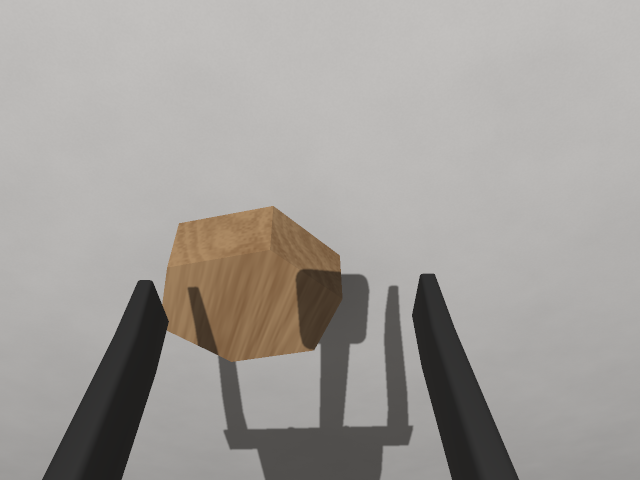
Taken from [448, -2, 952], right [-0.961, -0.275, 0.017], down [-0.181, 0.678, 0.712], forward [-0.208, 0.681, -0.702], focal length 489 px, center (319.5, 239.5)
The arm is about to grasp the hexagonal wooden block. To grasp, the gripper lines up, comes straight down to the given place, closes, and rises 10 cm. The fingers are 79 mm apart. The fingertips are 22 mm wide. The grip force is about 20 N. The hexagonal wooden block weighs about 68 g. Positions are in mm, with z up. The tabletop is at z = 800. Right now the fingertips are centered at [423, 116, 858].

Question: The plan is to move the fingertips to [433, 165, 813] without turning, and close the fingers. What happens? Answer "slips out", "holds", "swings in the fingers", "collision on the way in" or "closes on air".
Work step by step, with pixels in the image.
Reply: Open fingertips: [152, 282] and [332, 278]
Their height above the table: 13 mm
Way in: a finger hits the hexagonal wooden block at [333, 291].
Answer: collision on the way in

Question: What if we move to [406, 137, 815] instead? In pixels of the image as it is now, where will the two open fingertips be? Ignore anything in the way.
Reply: [223, 252] and [416, 248]

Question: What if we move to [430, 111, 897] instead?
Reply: [99, 409] and [422, 402]
